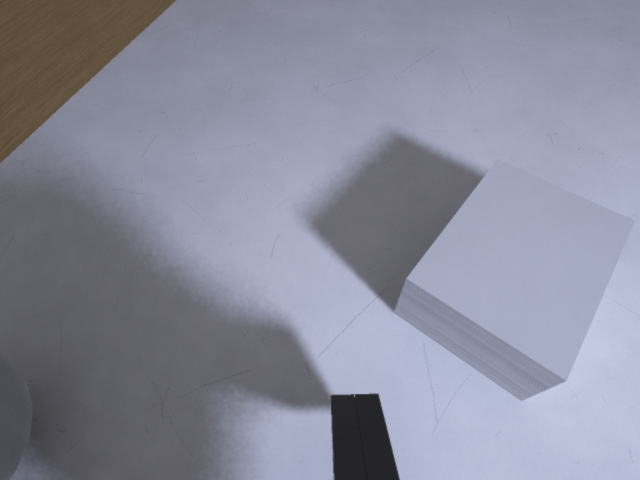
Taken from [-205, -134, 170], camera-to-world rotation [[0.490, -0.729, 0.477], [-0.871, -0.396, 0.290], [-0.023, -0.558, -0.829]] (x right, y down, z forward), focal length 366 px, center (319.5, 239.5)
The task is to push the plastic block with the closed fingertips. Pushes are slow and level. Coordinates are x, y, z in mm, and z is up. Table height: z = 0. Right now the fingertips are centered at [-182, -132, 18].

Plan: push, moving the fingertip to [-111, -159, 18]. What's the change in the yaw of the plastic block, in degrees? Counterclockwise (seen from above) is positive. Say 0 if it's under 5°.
0
